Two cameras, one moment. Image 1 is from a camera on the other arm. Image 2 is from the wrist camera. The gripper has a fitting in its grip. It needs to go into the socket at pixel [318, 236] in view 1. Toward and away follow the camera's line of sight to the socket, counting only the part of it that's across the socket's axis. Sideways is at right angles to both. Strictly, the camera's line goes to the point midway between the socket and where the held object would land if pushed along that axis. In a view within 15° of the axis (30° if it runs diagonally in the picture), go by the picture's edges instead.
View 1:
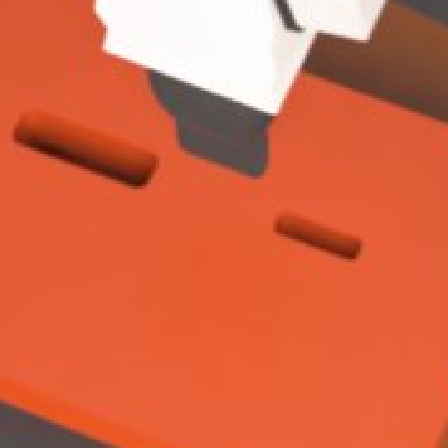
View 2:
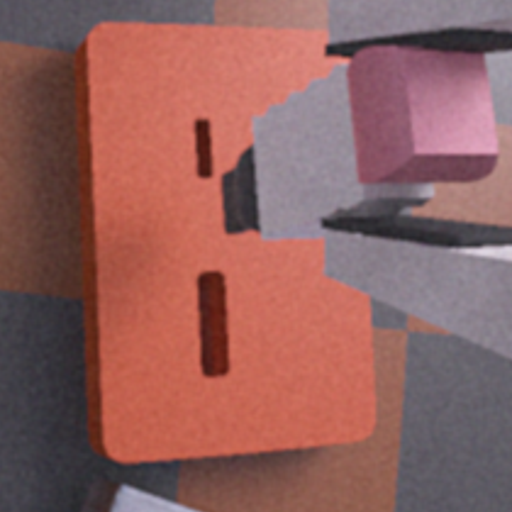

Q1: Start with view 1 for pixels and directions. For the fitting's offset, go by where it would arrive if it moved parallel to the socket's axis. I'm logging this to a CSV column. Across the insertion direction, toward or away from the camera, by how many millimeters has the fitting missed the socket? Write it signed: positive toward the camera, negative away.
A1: -4

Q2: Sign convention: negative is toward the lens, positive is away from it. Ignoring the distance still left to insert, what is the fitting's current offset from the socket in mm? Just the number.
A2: 4

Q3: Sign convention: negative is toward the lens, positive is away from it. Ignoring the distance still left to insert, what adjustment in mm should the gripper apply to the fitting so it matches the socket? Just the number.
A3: -4

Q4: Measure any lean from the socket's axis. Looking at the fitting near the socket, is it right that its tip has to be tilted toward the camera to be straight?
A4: Yes

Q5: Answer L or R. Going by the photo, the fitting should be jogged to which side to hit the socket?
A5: R

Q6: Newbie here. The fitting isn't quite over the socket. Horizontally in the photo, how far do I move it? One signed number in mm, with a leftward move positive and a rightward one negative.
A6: -9 mm

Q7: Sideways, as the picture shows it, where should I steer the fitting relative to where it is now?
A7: Further right
